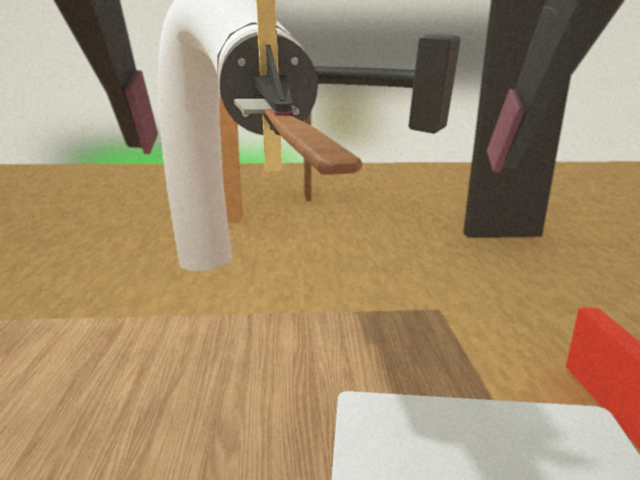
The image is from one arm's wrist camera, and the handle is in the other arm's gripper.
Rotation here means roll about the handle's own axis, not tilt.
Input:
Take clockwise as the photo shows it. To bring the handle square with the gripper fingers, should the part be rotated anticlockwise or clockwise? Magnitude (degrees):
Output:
anticlockwise, 2°
